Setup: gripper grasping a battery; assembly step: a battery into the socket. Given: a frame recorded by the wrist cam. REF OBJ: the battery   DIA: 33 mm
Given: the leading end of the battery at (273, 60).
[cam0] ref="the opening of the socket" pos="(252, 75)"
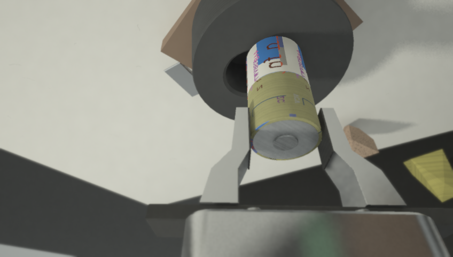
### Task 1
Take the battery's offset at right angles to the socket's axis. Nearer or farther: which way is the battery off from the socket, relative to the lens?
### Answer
Nearer

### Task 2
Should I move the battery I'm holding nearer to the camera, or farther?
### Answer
I should move it farther.

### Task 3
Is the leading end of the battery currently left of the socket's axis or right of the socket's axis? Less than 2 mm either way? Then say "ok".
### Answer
right

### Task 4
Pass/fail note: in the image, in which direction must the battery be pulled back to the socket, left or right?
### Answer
Left

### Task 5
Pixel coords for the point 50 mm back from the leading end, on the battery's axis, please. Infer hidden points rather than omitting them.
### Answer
(282, 123)

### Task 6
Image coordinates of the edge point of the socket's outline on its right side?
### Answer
(278, 66)

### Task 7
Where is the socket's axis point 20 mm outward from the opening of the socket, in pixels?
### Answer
(257, 96)

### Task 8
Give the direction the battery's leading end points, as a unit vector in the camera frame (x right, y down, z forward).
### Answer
[0.02, -0.77, 0.64]

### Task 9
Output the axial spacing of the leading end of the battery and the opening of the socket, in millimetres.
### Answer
3.1 mm

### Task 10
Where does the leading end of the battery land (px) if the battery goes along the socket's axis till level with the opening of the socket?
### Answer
(272, 57)

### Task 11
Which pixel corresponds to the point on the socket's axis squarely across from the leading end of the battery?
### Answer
(253, 78)
